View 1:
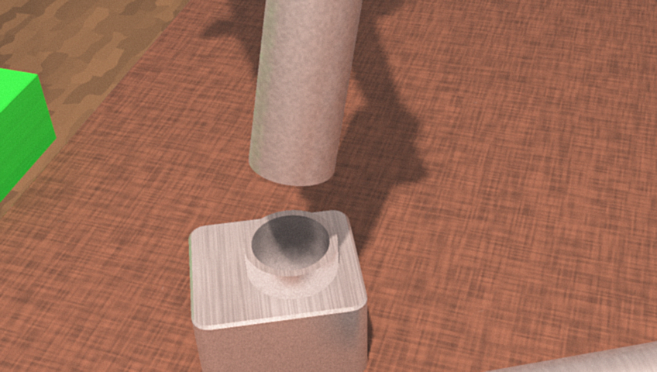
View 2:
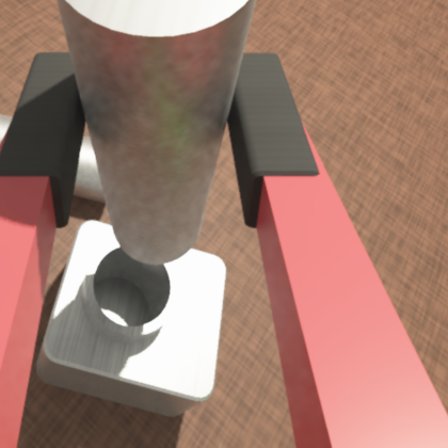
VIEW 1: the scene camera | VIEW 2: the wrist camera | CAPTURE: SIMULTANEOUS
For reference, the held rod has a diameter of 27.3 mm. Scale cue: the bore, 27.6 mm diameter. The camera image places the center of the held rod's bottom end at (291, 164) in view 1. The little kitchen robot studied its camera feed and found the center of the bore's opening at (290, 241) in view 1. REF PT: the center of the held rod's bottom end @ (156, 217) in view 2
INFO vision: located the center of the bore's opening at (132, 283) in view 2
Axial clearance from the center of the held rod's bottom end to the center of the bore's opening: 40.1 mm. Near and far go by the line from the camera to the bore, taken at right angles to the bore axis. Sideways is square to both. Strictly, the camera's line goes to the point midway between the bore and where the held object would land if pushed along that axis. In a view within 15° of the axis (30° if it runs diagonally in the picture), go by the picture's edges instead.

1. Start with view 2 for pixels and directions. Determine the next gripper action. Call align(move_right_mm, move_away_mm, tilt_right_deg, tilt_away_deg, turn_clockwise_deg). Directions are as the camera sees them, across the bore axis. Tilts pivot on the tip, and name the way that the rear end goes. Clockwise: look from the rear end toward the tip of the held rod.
align(3.9, -5.3, 8, 13, 0)
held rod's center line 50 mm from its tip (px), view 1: (312, 12)
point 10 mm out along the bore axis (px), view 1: (288, 221)
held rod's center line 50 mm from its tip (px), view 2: (156, 150)
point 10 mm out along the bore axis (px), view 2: (138, 274)
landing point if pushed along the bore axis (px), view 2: (130, 264)
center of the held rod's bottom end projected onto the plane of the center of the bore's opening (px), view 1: (298, 253)
